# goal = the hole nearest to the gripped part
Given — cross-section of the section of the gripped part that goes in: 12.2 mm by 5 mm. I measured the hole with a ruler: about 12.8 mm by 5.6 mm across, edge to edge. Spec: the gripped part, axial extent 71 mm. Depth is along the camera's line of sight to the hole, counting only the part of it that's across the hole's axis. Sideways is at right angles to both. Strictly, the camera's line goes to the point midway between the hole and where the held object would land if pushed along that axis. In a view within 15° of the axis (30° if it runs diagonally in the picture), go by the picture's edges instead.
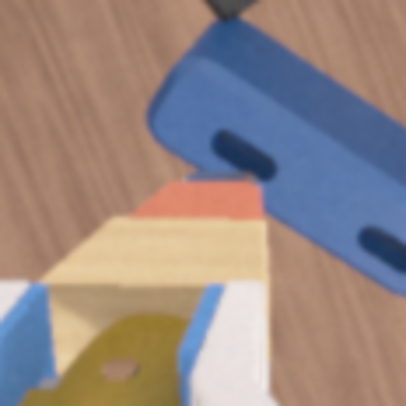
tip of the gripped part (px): (222, 186)
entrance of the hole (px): (243, 156)
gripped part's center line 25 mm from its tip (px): (185, 267)
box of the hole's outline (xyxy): [210, 130, 277, 182]
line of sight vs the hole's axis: 26°
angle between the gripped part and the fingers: 9°
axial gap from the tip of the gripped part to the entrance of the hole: 21.3 mm
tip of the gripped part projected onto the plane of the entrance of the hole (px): (250, 135)
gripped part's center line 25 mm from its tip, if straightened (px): (178, 263)
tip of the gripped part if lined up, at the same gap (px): (214, 209)

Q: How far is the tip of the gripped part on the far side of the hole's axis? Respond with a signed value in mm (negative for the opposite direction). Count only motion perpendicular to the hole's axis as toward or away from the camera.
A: -4.2

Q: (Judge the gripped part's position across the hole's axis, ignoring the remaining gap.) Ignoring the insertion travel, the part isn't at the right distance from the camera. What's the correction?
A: Move it farther from the camera.

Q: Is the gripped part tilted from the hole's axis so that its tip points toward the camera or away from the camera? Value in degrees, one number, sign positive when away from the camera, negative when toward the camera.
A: 0

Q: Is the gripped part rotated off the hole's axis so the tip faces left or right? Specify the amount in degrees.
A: 2° left

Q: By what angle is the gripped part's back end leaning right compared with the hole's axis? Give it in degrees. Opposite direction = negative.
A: 2

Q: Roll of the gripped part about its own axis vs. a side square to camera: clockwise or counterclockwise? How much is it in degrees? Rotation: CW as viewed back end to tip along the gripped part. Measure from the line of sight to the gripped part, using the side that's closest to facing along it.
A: 26° counterclockwise

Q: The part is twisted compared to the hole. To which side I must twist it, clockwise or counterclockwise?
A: Clockwise

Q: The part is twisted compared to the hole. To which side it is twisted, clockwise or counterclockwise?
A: Counterclockwise

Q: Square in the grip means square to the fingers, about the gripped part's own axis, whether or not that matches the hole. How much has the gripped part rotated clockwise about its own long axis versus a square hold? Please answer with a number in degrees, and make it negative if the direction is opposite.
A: 0
